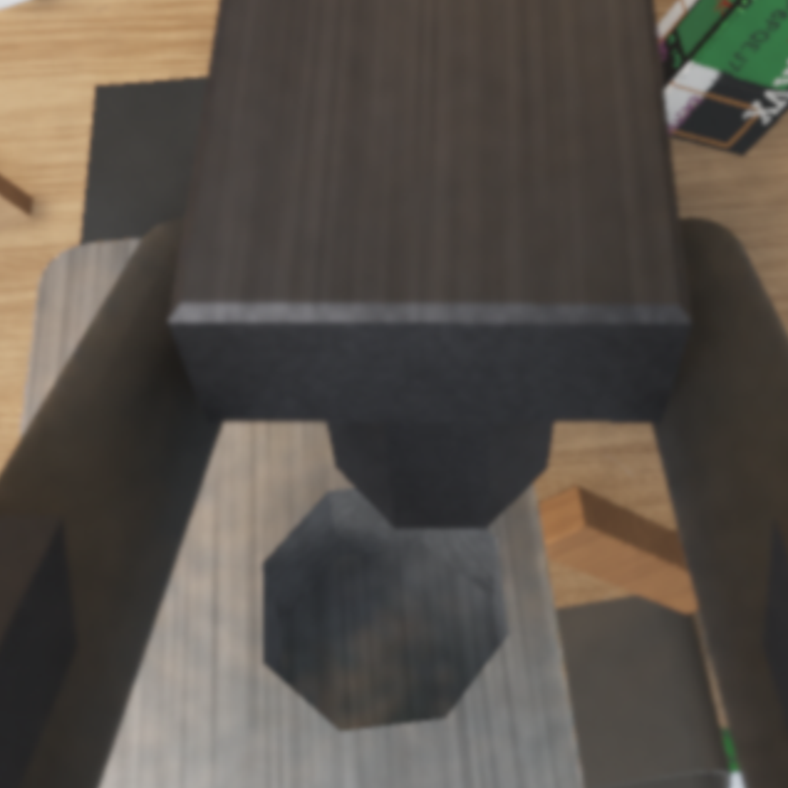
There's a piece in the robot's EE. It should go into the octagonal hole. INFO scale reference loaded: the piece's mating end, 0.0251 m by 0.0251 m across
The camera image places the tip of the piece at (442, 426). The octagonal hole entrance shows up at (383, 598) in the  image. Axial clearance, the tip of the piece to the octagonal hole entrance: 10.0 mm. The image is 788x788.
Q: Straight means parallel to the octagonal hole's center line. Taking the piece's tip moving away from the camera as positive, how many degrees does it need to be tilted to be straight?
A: -3.9°

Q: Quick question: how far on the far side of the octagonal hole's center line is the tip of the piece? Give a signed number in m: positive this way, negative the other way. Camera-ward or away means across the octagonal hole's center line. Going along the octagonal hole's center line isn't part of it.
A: 0.016

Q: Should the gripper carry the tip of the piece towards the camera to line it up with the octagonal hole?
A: yes

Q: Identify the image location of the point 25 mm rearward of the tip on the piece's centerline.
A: (439, 328)

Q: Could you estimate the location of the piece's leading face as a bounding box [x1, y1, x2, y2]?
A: [335, 332, 547, 529]

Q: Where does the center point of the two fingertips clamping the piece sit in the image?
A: (441, 284)

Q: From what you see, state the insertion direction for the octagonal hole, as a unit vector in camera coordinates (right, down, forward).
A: [0.00, 0.65, 0.76]

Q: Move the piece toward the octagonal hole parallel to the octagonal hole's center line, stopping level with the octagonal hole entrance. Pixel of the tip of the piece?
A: (443, 463)
